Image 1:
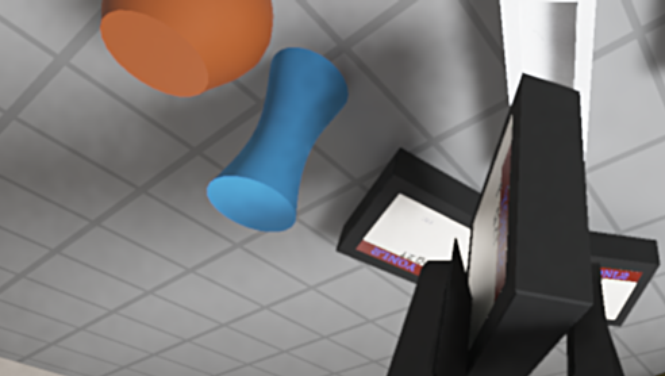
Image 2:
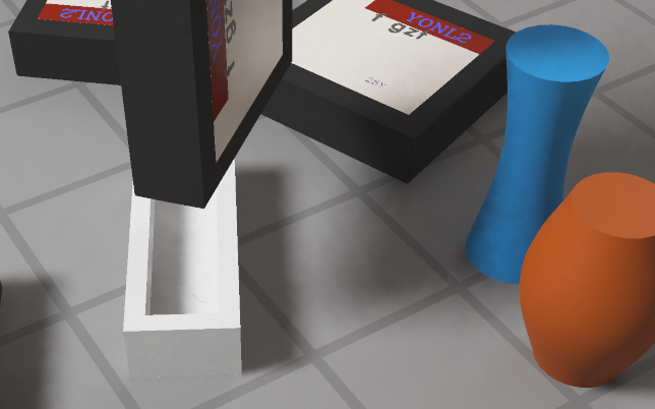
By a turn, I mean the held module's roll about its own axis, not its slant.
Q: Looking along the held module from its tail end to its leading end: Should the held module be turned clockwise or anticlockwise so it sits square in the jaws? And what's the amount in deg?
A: anticlockwise, 20.7 deg
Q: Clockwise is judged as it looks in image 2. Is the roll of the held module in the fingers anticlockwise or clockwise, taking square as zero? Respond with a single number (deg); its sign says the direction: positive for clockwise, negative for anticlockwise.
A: +20.7
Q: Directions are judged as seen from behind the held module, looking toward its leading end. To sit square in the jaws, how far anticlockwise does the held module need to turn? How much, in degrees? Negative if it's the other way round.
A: +20.7
